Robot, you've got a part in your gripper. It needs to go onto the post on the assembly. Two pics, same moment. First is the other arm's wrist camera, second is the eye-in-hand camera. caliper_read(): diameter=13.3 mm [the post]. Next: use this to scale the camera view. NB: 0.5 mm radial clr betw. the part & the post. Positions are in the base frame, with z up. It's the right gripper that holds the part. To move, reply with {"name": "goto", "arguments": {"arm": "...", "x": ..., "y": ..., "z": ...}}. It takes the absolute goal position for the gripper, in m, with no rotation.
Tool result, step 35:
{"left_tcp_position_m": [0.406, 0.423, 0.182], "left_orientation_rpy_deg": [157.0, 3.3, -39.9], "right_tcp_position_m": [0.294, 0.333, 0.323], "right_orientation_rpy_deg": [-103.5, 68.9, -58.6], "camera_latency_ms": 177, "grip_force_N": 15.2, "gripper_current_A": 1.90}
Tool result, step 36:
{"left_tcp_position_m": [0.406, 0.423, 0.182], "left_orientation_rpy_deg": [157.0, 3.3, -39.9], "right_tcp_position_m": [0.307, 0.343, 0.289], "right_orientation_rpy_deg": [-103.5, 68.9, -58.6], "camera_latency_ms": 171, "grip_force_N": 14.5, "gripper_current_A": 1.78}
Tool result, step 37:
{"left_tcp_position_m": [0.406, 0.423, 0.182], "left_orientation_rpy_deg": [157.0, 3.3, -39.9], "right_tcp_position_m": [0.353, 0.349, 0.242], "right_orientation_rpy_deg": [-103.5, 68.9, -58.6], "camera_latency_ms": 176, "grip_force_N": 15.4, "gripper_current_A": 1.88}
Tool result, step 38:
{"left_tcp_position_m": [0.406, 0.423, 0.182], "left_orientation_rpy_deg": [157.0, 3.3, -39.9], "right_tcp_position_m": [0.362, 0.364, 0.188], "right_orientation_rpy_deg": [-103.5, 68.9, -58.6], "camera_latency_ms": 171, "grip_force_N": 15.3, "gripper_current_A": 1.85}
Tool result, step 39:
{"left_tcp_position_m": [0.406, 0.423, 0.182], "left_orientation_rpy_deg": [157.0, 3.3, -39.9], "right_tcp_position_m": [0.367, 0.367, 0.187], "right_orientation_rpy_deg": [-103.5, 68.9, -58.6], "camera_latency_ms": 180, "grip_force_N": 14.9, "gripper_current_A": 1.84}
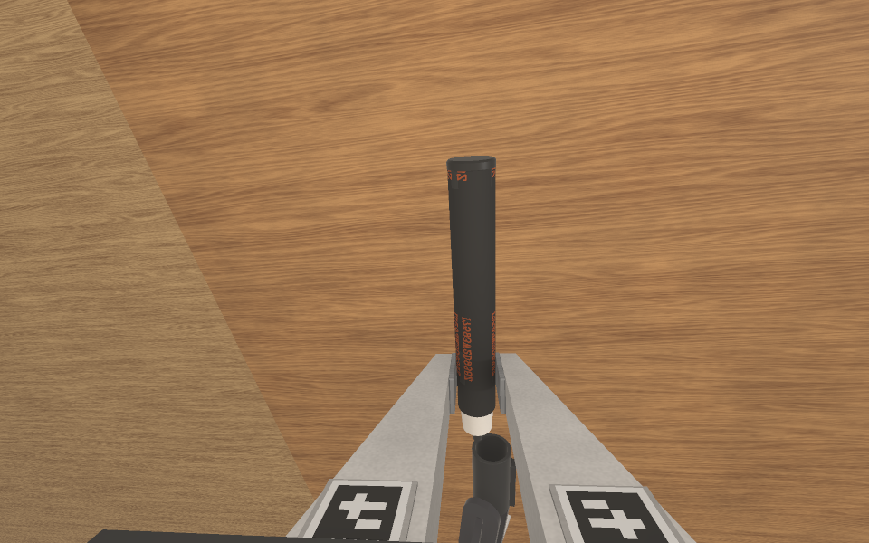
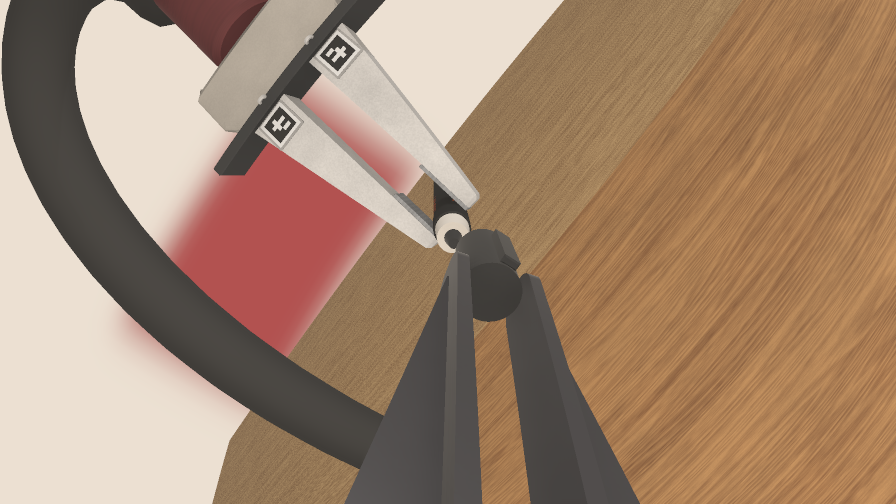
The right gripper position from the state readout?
[0.367, 0.367, 0.187]
